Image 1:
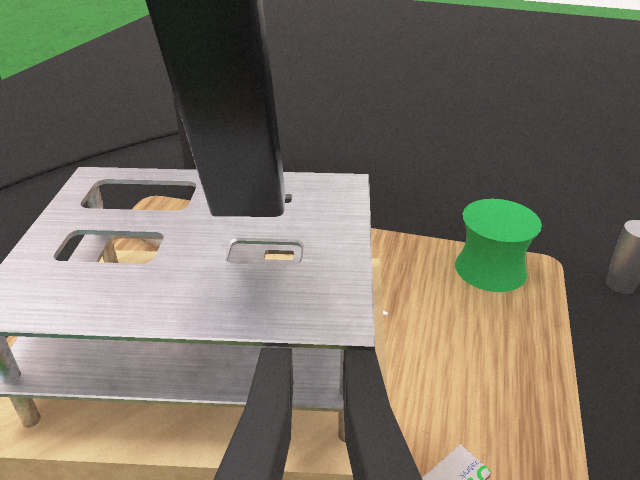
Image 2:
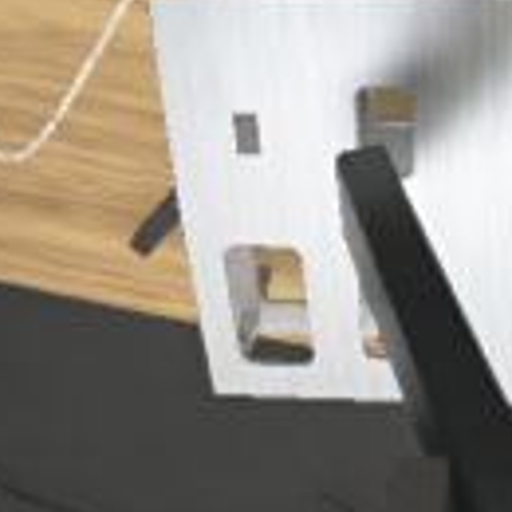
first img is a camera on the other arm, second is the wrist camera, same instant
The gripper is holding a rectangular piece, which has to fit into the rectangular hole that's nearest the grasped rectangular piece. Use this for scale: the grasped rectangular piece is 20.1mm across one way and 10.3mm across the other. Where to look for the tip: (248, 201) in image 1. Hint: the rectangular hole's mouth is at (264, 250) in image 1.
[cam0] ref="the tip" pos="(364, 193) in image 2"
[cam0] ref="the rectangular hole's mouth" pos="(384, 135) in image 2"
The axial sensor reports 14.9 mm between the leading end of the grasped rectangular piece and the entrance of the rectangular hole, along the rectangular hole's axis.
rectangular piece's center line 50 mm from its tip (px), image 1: (215, 47)
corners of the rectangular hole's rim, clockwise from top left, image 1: (232, 238), (302, 240), (299, 263), (225, 261)
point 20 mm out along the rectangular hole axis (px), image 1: (260, 190)
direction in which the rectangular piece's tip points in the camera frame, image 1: [0.03, 0.58, 0.81]
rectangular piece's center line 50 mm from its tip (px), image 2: (436, 366)
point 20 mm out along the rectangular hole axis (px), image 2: (373, 189)
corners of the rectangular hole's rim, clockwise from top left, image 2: (355, 89), (409, 89), (412, 180), (360, 179)
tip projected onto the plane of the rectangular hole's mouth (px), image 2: (372, 153)
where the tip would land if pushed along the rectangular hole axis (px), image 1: (251, 245)
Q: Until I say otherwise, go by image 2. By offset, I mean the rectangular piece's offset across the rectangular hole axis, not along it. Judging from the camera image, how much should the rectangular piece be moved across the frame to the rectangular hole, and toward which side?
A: 1.5 mm toward the right
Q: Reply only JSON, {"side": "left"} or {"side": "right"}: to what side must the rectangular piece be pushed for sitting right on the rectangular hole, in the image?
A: {"side": "right"}
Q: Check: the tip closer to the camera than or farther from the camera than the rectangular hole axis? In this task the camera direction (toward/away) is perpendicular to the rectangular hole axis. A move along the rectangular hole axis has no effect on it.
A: farther
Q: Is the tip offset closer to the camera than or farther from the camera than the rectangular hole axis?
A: farther
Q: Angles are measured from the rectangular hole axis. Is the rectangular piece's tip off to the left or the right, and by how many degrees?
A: The left, 19°
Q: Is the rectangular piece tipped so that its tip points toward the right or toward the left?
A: Its tip points toward the left.
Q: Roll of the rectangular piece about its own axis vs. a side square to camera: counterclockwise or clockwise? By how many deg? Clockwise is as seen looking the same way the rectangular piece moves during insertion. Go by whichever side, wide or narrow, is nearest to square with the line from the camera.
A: clockwise, 14 degrees
